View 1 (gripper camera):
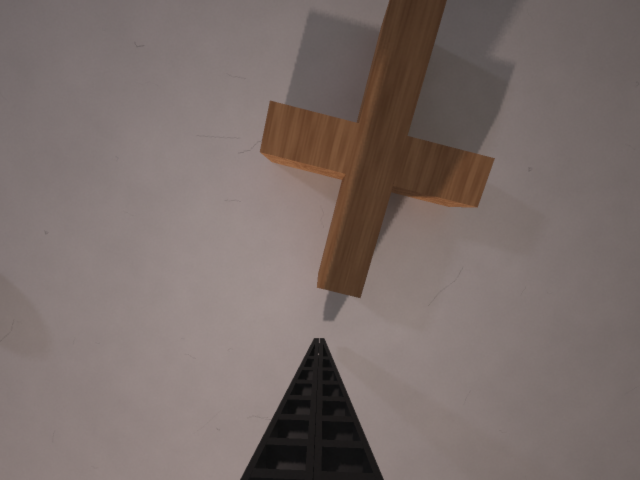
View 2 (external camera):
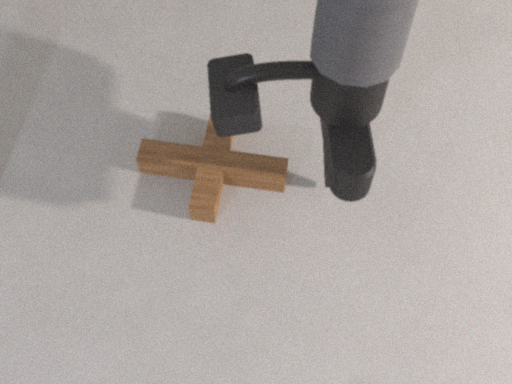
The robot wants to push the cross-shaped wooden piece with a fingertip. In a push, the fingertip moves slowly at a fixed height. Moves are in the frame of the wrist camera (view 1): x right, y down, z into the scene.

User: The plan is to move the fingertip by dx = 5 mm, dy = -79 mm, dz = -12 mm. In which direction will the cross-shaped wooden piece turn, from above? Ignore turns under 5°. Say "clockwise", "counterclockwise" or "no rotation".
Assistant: clockwise

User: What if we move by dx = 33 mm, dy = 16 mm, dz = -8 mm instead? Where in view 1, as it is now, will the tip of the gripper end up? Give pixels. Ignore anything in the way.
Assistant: (374, 378)

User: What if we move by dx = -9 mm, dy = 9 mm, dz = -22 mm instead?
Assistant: (301, 381)
